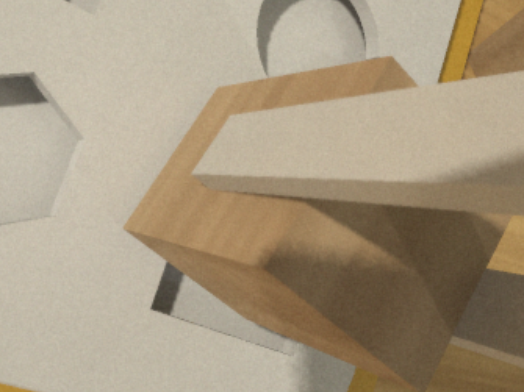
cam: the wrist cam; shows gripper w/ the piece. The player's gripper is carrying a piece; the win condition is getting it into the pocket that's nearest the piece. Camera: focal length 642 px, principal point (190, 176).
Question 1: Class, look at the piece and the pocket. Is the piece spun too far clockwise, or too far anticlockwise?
clockwise

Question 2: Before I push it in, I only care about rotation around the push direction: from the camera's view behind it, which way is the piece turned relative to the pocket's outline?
Clockwise

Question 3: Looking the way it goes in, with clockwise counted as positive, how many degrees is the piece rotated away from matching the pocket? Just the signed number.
+14

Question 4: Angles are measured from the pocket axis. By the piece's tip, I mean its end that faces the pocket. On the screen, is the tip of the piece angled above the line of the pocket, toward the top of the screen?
Yes

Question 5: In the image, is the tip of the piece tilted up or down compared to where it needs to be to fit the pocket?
up

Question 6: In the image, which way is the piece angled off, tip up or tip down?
Tip up

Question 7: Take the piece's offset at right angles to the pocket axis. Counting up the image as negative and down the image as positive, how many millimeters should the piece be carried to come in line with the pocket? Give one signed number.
+7.2 mm

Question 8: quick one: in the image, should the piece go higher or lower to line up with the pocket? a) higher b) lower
b

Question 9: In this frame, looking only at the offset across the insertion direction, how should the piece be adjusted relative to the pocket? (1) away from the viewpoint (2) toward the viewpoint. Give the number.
1

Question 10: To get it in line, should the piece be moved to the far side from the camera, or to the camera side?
To the far side from the camera, 5.7 mm.

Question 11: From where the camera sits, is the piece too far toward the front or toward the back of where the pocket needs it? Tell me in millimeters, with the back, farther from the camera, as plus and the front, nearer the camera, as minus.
-5.7 mm
